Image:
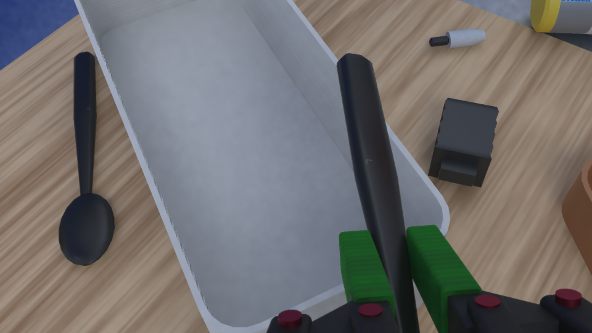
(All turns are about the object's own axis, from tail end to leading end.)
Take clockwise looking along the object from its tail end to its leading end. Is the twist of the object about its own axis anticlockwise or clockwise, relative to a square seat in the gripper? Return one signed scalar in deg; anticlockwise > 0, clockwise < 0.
-16
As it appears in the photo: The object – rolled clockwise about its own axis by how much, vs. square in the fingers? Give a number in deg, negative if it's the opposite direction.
16
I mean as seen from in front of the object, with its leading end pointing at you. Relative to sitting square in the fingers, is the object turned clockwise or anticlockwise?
anticlockwise
